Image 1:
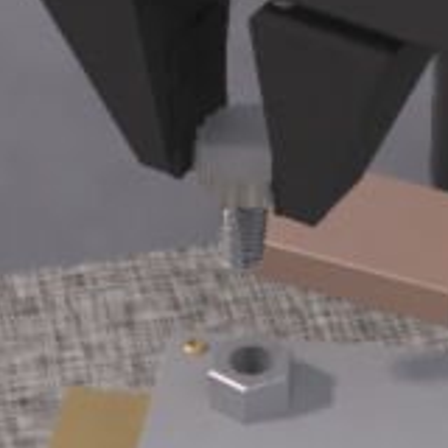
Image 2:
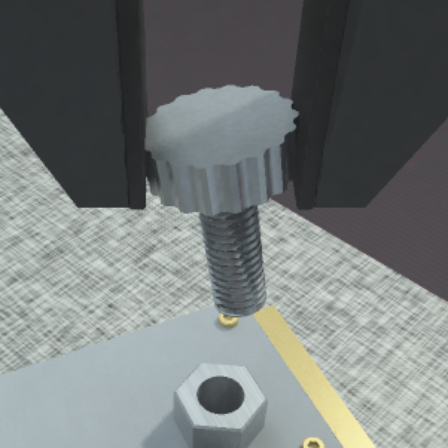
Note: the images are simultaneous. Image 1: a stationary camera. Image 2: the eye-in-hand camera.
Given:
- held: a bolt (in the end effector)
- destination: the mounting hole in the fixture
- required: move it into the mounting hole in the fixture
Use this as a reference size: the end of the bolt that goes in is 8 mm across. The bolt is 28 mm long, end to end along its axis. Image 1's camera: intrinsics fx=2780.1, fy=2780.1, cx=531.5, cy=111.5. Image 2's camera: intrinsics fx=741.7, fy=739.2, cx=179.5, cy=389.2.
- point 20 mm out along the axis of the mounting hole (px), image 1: (250, 272)
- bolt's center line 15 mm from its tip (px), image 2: (229, 215)
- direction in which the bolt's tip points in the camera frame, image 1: [-0.14, 0.72, 0.68]
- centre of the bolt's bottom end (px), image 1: (240, 256)
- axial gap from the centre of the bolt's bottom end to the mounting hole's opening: 23 mm
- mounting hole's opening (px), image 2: (220, 394)
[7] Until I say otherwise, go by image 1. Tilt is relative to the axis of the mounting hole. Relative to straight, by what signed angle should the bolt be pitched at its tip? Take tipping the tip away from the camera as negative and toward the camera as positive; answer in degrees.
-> +9.3°
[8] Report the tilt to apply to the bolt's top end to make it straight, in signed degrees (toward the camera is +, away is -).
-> -9.3°
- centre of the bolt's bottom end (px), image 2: (240, 300)
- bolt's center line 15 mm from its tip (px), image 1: (246, 196)
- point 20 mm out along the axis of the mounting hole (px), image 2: (226, 315)
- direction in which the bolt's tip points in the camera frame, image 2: [0.16, 0.66, 0.73]
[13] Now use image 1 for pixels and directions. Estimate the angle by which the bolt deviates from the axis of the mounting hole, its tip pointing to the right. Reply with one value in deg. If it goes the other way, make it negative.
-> -4.7
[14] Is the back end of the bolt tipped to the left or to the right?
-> right
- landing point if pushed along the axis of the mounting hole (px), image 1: (241, 357)
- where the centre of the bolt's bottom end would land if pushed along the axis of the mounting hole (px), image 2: (231, 393)
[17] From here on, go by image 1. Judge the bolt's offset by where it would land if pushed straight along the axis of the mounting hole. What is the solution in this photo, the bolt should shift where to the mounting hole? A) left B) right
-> B
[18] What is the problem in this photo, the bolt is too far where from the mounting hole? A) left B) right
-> A
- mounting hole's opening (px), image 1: (251, 360)
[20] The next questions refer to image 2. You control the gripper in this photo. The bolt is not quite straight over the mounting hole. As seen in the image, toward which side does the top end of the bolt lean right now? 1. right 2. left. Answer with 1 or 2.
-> 2
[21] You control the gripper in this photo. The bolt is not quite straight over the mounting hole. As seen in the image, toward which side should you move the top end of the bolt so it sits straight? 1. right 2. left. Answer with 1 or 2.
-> 1
